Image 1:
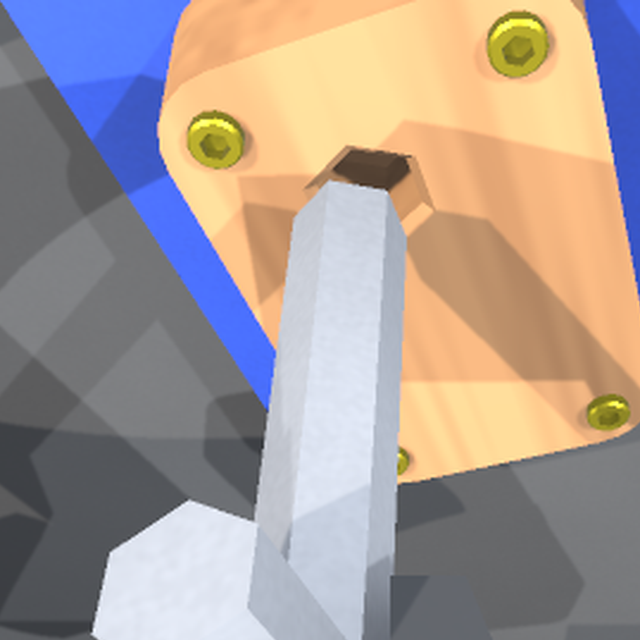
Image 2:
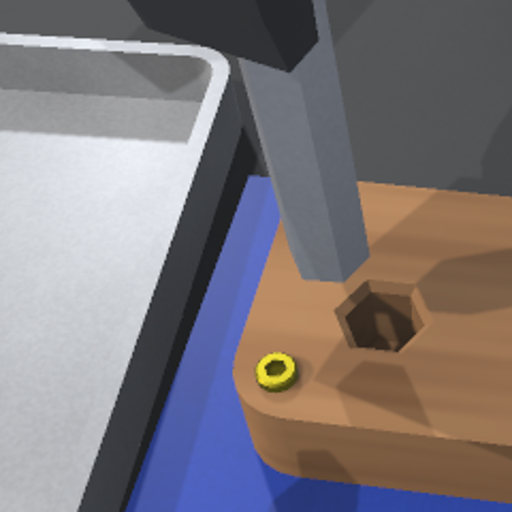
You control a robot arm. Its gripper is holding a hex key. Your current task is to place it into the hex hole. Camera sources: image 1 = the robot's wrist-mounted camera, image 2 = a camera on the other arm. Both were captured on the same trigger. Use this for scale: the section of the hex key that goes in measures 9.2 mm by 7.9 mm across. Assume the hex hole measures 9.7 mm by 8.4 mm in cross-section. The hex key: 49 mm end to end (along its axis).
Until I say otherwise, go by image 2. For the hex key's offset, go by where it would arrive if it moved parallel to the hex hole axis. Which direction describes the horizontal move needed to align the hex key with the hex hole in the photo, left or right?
Right
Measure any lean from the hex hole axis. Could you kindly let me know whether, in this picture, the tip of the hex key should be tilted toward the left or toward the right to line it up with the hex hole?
The tip should be tilted toward the left.
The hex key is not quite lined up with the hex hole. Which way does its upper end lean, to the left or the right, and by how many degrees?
To the left, 2°
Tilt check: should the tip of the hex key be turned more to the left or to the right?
left
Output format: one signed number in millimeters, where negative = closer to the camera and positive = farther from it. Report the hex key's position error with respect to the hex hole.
2
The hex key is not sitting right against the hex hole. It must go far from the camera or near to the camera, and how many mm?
Near to the camera, by 2 mm.
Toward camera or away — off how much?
2 mm away from the camera.
